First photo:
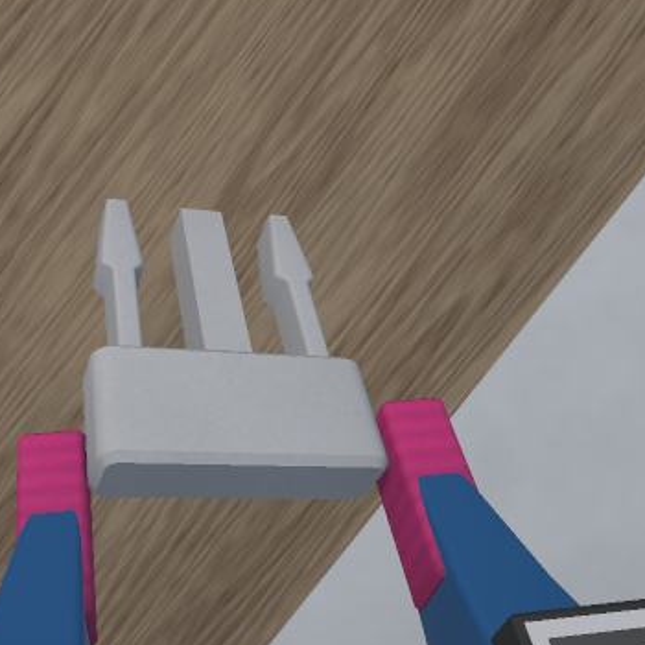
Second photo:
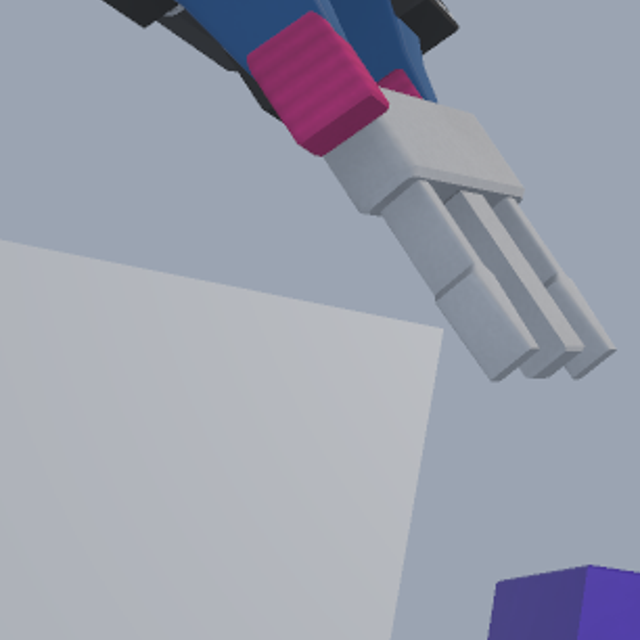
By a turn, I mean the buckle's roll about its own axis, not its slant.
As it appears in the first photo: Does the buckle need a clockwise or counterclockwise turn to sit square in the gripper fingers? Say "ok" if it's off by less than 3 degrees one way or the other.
Counterclockwise
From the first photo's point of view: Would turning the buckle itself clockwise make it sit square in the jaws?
No
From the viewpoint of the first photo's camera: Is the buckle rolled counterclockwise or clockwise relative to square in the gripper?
Clockwise
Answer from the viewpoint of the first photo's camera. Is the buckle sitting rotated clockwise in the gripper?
Yes
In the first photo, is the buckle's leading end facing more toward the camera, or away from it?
Away
